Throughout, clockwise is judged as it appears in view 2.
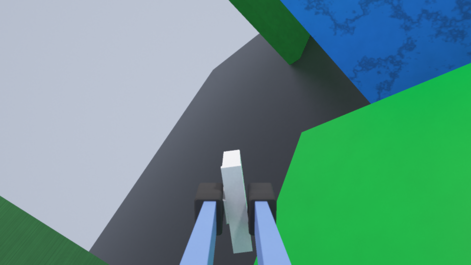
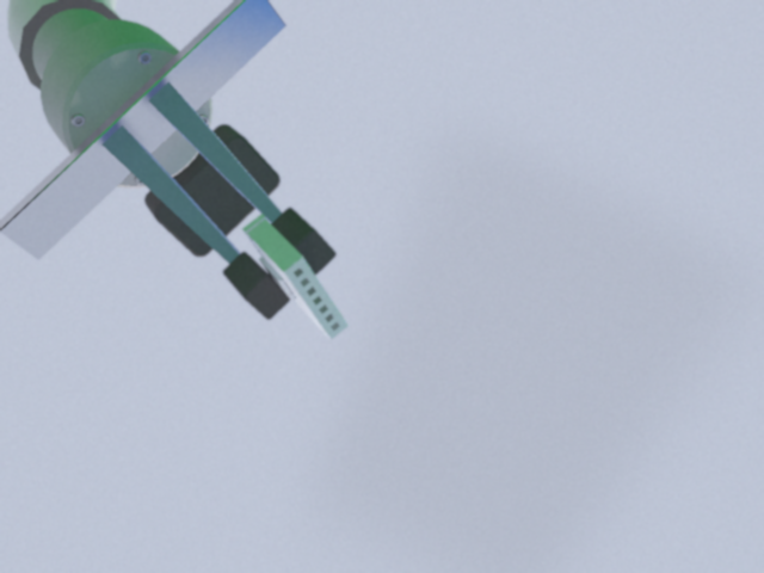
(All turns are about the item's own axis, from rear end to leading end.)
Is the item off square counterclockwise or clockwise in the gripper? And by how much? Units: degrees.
8° clockwise
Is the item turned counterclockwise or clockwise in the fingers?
Clockwise
